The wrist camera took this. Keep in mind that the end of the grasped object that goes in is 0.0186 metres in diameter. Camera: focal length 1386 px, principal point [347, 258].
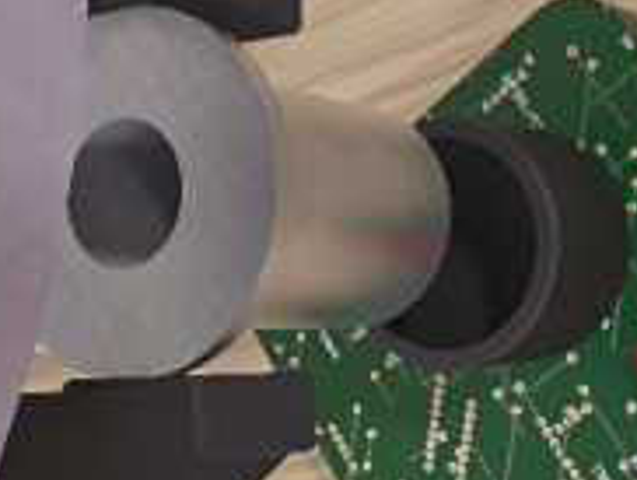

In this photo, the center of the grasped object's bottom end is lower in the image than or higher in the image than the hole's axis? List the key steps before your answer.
Tip at [352, 217], hole at [440, 243]
Gap along the axis ≈ 9.1 mm
Pushed straight in, it lands at [408, 219]
Its miss has a component of 22.9 px toward the top of the picture
Scale that way ≈ 11.22 px/mm
Offset = 22.9 / 11.22 = 2.0 mm
Answer: higher

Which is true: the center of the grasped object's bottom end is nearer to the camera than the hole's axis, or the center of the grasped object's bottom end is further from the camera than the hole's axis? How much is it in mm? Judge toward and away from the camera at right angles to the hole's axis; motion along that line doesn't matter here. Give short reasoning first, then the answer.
Tip at [352, 217], hole at [440, 243]
Gap along the axis ≈ 9.1 mm
Pushed straight in, it lands at [408, 219]
Its miss has a component of 32.4 px further from the camera
Scale that way ≈ 9.62 px/mm
Offset = 32.4 / 9.62 = 3.4 mm
Answer: 3.4 mm further

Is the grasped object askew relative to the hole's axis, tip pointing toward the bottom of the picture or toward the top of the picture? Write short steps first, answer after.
Tip at [352, 217]
20 mm back along its center line: [206, 202]
If it were straight, that would be at [198, 210]
The difference has a component of 8.4 px toward the top of the picture
At about 13.83 px/mm, that's 8.4 / 13.83 = 0.6 mm
Its rear end leans asin(0.6 / 20) = 2° that way, so its tip points toward the bottom of the picture
Answer: down

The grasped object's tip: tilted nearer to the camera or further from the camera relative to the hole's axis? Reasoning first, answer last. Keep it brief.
Tip at [352, 217]
20 mm back along its center line: [206, 202]
If it were straight, that would be at [198, 210]
The difference has a component of 7.3 px nearer to the camera
At about 10.62 px/mm, that's 7.3 / 10.62 = 0.7 mm
Its rear end leans asin(0.7 / 20) = 2° that way, so its tip points further from the camera
Answer: further

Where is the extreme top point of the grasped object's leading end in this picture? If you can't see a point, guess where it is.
[357, 107]

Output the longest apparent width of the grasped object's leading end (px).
220

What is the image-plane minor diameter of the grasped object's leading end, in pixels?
185

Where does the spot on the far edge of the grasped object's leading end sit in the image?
[262, 214]

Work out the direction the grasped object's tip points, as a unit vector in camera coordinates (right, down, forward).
[0.53, 0.03, 0.85]
